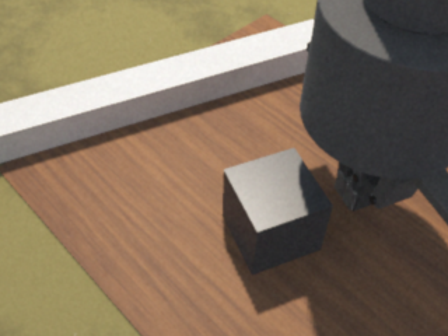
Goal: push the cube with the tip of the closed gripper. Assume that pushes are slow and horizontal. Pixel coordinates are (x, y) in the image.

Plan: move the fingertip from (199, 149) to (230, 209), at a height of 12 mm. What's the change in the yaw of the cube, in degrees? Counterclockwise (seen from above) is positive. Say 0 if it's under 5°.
42
